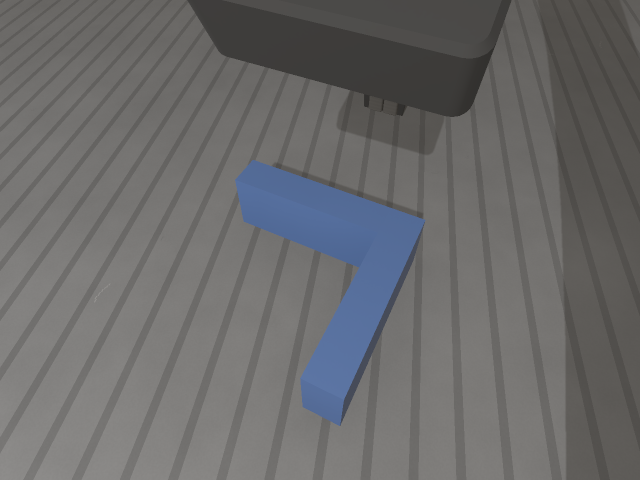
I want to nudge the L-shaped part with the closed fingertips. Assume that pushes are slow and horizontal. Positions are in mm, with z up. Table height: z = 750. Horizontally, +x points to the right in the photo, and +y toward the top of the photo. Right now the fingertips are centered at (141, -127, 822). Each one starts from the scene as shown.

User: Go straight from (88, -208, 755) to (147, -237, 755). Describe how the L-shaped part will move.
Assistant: It slides, and turns counterclockwise by about 25° (seen from above).

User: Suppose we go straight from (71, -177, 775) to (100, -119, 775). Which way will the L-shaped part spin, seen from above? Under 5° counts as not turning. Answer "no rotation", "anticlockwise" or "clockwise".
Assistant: clockwise

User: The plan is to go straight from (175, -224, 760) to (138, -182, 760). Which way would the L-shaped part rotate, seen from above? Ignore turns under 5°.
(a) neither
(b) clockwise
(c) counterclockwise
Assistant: c

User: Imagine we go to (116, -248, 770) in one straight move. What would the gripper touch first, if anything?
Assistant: The L-shaped part

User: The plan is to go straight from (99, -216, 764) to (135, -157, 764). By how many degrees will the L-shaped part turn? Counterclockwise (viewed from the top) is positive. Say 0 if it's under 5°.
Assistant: 0

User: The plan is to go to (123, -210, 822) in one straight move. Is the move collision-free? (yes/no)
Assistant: yes

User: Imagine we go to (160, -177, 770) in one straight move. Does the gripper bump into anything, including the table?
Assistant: Yes.

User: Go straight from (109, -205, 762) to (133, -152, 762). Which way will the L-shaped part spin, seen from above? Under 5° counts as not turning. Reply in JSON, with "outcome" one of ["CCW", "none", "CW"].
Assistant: {"outcome": "none"}

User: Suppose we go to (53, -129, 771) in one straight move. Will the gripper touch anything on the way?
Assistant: Yes.

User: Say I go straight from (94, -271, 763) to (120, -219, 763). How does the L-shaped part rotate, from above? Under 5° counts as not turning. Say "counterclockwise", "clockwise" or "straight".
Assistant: counterclockwise

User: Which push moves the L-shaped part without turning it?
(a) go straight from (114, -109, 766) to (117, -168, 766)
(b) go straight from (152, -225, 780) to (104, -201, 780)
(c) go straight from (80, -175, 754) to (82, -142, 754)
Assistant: (a)

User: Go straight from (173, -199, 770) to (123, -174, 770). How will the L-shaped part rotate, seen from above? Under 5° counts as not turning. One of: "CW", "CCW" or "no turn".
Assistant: CCW
